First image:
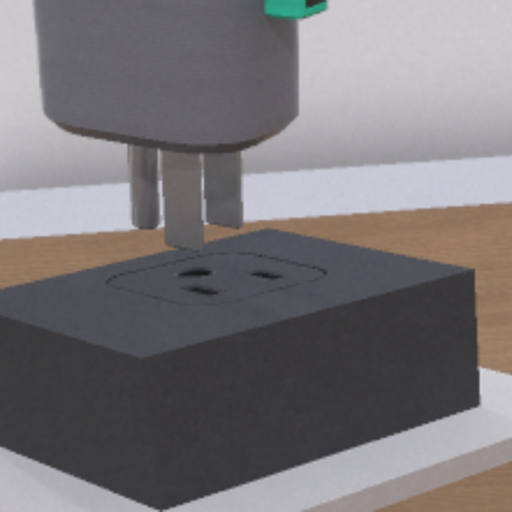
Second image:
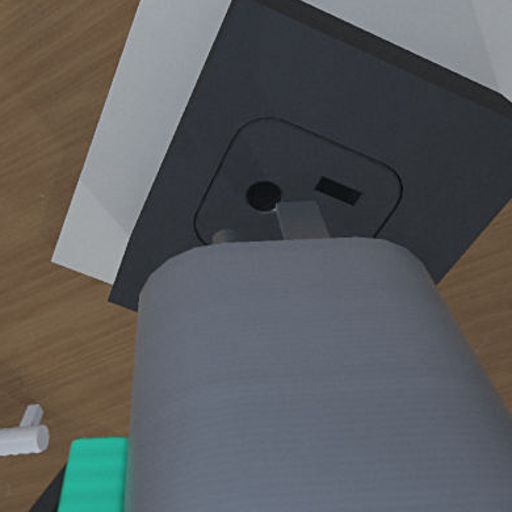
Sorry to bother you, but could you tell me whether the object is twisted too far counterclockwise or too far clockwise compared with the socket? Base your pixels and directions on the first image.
Counterclockwise
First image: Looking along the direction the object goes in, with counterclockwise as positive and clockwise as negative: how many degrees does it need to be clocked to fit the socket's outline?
-24°
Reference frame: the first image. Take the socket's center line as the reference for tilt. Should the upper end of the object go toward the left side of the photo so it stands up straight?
Yes
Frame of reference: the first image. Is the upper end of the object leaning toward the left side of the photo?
No
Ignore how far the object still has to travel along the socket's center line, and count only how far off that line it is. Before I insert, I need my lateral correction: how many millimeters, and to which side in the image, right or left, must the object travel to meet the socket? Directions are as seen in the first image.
5.4 mm, right
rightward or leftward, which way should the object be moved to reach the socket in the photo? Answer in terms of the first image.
rightward
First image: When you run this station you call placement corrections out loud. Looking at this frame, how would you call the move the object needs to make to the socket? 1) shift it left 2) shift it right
2
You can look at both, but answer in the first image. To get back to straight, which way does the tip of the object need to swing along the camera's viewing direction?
Toward the camera
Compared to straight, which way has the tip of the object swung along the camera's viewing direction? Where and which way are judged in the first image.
Away from the camera
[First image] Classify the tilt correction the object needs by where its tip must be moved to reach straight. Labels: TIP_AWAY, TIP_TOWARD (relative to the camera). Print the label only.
TIP_TOWARD
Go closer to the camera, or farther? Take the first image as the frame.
Closer.
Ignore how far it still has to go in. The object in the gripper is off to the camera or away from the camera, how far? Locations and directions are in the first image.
Away from the camera, 2.4 mm.
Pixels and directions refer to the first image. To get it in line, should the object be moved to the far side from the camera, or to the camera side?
To the camera side, 2.4 mm.
